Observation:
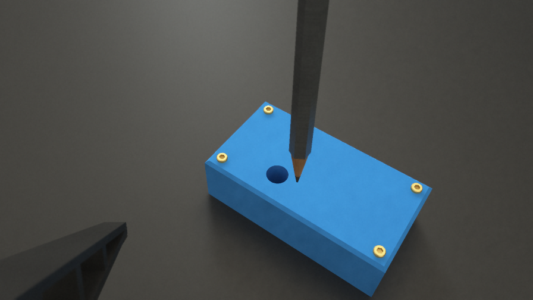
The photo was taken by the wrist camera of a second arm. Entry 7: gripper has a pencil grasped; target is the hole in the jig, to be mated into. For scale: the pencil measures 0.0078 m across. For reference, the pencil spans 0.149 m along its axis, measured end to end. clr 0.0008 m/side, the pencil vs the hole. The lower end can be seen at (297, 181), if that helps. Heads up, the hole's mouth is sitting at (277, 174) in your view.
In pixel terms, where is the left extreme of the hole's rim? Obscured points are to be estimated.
(266, 173)
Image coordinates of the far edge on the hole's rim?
(278, 165)
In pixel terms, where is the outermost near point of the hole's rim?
(276, 183)
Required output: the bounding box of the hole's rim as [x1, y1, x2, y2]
[266, 165, 288, 183]
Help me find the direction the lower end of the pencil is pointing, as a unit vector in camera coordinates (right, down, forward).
[0.00, 0.64, 0.77]
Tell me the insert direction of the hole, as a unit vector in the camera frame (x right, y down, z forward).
[-0.03, 0.62, 0.78]
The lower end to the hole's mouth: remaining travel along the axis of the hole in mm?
13.2 mm
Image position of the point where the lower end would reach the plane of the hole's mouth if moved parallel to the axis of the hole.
(294, 199)
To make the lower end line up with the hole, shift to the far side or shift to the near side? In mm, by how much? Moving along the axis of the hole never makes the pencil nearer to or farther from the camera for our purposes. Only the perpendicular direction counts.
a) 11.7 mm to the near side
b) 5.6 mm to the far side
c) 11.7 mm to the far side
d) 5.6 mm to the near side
c
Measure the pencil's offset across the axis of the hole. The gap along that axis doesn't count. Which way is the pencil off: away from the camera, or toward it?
toward
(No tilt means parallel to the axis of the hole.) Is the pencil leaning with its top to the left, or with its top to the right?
Top to the left
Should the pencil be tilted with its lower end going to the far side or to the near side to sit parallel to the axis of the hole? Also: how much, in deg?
far side, 1 degree
